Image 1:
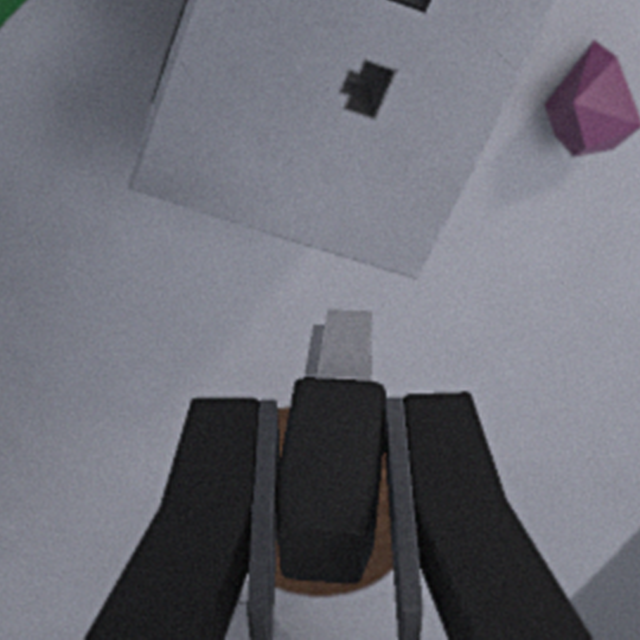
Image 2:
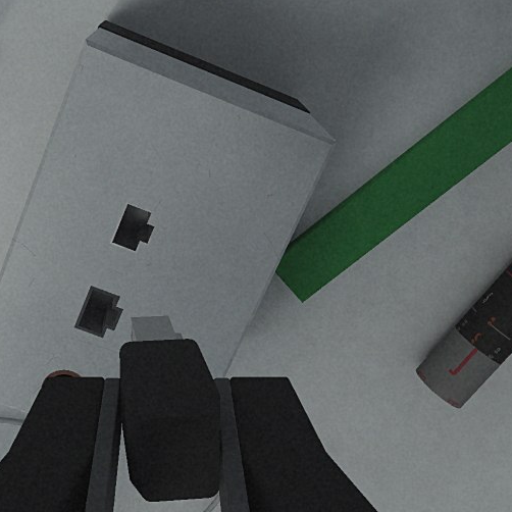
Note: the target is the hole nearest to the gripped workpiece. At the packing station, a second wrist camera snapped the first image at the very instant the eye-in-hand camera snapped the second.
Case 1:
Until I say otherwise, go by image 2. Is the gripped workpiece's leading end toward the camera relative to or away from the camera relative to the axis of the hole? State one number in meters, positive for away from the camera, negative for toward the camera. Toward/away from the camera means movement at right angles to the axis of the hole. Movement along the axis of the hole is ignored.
-0.0041

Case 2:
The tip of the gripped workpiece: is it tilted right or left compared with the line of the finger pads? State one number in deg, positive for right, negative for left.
-7

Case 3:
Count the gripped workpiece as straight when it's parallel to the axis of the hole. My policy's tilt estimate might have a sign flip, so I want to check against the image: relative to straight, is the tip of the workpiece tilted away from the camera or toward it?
The tip is tilted away from the camera.

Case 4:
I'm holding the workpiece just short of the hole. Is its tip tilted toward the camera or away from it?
Away from the camera.

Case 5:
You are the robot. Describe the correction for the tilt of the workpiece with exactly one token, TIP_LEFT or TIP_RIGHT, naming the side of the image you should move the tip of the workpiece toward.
TIP_RIGHT

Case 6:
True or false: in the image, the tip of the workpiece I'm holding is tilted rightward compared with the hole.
False

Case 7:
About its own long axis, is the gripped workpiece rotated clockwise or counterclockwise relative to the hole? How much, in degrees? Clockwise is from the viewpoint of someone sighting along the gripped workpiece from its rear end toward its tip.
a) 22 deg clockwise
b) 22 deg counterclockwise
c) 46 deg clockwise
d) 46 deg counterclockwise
b

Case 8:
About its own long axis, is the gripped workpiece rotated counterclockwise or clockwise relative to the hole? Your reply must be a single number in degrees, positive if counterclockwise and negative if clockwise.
22
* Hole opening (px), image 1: (369, 89)
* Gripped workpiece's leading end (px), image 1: (350, 337)
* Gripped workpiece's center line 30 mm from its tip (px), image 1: (328, 495)
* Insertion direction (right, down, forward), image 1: [0.01, -0.41, 0.91]
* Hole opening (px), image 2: (131, 227)
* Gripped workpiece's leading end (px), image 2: (149, 347)
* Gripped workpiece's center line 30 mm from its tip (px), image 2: (171, 424)
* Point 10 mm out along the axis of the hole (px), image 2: (130, 239)
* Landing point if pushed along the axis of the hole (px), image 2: (156, 215)
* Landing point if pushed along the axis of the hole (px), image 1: (338, 105)
